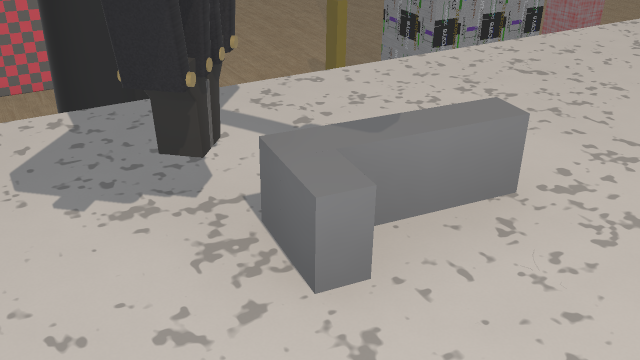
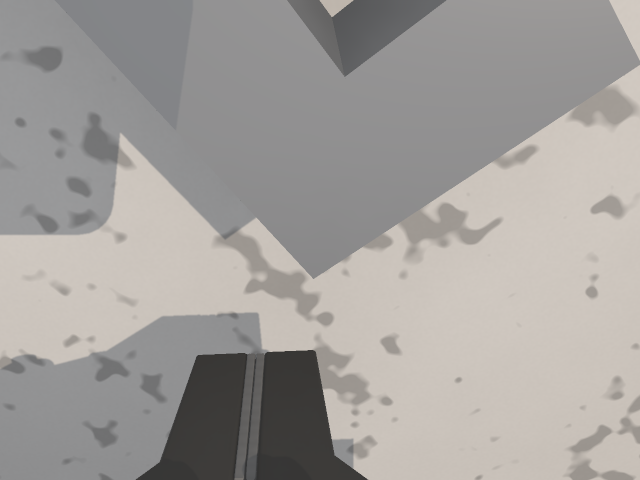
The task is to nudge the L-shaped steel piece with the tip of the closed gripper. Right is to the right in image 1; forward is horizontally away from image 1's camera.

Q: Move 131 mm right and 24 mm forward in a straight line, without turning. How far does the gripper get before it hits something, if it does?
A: About 42 mm
